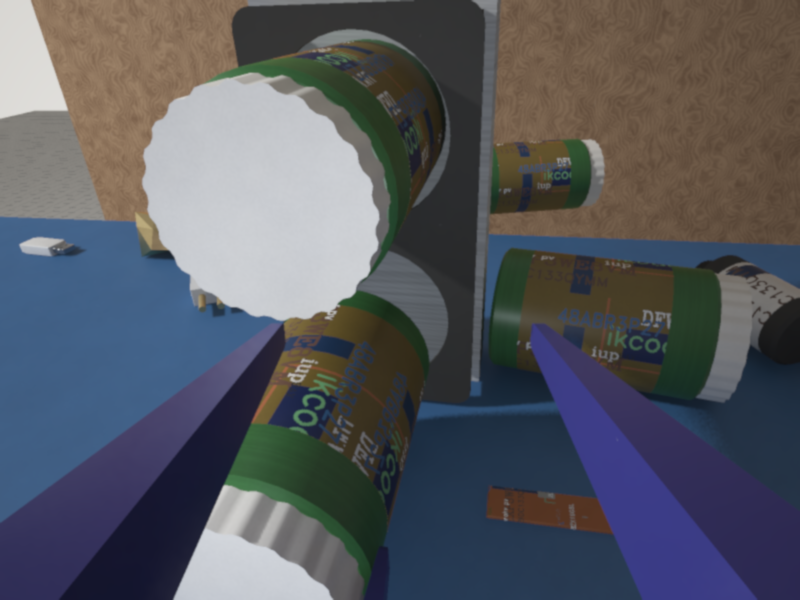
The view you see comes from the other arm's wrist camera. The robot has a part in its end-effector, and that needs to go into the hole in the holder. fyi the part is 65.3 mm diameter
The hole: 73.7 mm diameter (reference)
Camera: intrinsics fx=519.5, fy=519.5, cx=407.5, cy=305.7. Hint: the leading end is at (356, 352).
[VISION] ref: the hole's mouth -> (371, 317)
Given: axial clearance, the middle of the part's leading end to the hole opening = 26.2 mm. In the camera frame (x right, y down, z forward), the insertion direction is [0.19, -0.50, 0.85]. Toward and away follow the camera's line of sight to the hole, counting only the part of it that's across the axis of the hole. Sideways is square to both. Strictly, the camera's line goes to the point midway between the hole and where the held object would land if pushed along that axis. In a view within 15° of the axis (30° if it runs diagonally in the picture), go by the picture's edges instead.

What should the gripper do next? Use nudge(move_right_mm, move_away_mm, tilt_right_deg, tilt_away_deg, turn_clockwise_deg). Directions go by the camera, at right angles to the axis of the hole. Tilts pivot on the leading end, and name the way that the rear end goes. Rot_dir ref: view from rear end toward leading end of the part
nudge(-0.8, -1.9, 0, 0, 0)
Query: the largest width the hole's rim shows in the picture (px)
154 px
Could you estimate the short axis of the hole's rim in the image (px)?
126 px
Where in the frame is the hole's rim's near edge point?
(401, 256)
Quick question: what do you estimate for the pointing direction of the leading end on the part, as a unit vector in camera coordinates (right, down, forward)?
[0.19, -0.50, 0.85]
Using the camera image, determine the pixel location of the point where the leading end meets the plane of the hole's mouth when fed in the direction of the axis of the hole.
(371, 321)
